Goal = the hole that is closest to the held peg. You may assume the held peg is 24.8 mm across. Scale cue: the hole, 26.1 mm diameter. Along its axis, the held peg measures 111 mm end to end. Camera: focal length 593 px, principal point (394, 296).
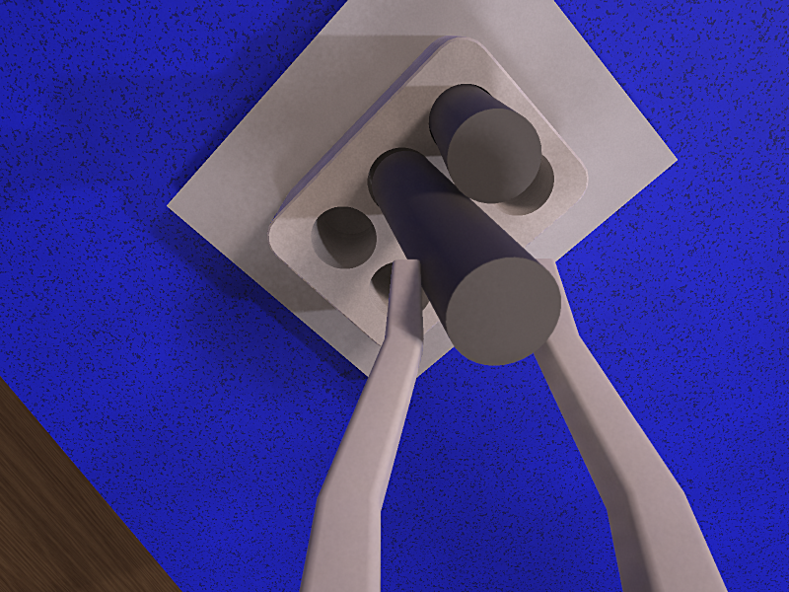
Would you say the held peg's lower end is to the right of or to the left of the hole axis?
right
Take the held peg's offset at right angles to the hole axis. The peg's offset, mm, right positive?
1 mm
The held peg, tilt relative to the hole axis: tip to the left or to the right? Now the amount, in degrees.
left, 9°
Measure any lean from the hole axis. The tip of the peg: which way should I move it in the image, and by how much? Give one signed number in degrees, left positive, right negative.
-9°
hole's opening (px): (401, 182)
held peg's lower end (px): (404, 184)
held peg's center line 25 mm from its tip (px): (418, 202)
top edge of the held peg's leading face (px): (404, 150)
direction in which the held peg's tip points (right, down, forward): [-0.17, -0.41, 0.90]
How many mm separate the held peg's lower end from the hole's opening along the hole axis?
Unclear when looking along the axis: roughly 0 to 15 mm. A side view would settle it.
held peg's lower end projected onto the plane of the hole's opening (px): (404, 182)
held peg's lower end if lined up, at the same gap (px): (401, 184)
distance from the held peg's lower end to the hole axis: 1 mm
